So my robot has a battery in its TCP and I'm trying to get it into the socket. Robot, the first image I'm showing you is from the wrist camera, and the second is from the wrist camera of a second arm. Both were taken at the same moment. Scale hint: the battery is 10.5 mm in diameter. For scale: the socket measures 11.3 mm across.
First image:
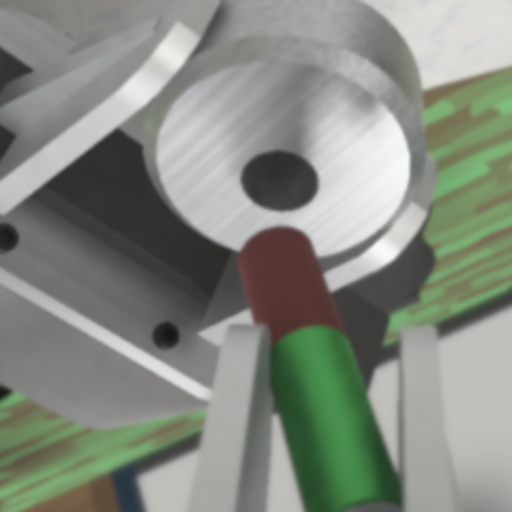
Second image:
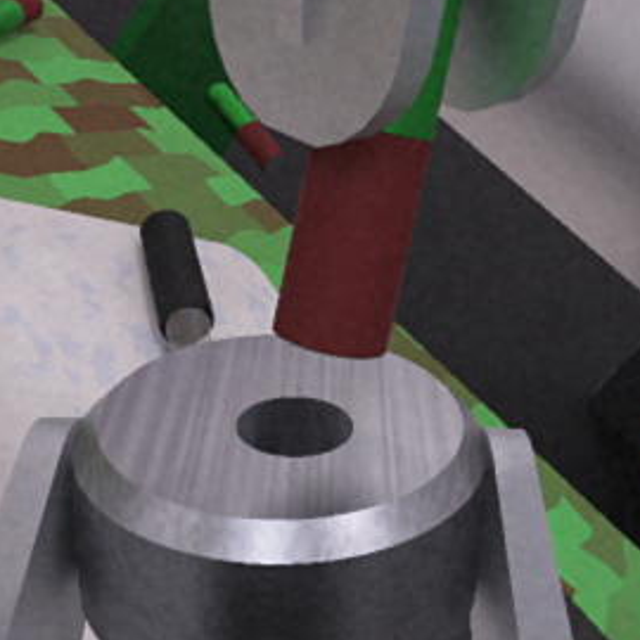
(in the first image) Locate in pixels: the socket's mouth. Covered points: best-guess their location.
(280, 182)

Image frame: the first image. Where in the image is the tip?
(275, 254)

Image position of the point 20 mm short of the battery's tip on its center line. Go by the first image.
(309, 360)

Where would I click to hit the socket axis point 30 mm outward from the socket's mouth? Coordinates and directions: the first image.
(258, 345)

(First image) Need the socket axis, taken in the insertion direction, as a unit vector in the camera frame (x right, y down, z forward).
[0.00, -0.59, 0.80]

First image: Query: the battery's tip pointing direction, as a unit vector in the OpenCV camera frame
[-0.29, -0.54, 0.79]

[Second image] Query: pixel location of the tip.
(328, 343)

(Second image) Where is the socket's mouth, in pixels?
(294, 425)

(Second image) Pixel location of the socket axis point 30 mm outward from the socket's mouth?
(299, 120)

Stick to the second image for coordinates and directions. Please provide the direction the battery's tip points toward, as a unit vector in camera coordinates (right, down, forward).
[-0.21, 0.97, 0.09]

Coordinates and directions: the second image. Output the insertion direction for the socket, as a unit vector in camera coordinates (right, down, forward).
[-0.03, 0.95, 0.33]

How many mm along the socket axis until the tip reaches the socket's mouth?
10 mm

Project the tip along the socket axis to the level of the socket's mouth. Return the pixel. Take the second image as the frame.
(325, 443)

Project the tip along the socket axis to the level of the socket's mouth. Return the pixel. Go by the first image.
(281, 205)

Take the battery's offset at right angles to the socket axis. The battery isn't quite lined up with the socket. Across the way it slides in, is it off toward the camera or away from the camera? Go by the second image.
toward

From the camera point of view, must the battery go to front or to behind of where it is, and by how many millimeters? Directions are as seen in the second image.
To behind, 3 mm

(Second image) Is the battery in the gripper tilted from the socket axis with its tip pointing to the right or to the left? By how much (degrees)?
10.7 degrees left

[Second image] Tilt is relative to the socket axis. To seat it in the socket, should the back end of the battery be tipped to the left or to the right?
left

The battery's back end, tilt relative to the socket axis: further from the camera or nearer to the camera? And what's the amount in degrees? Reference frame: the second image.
13.4 degrees further

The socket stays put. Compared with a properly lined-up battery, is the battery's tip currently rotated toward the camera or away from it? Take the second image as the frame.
The tip is rotated 13.4° toward the camera.

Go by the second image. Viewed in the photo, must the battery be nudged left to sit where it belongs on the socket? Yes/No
Yes

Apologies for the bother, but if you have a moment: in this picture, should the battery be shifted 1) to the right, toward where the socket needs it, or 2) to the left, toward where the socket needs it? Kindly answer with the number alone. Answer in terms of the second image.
2

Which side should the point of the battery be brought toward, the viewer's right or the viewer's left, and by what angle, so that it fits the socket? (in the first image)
The viewer's right, 16.4°

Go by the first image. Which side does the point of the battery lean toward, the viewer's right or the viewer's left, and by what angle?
The viewer's left, 16.4°
